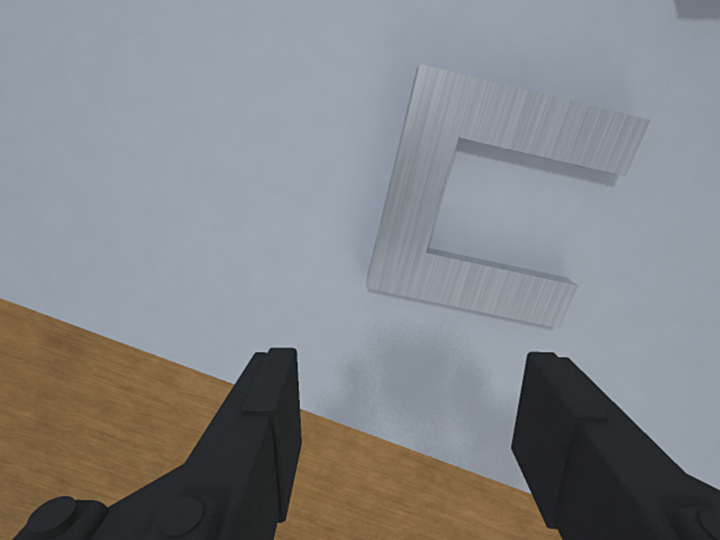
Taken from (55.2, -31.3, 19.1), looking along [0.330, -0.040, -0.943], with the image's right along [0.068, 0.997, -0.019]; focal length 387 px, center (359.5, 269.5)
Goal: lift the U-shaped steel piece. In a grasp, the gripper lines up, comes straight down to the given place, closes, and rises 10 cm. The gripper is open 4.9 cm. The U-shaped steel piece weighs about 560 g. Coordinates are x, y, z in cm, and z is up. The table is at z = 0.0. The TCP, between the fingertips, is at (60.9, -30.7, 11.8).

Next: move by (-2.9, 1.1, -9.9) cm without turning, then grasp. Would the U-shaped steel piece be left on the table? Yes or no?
Yes

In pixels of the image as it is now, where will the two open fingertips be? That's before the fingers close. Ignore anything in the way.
(354, 197) and (465, 198)
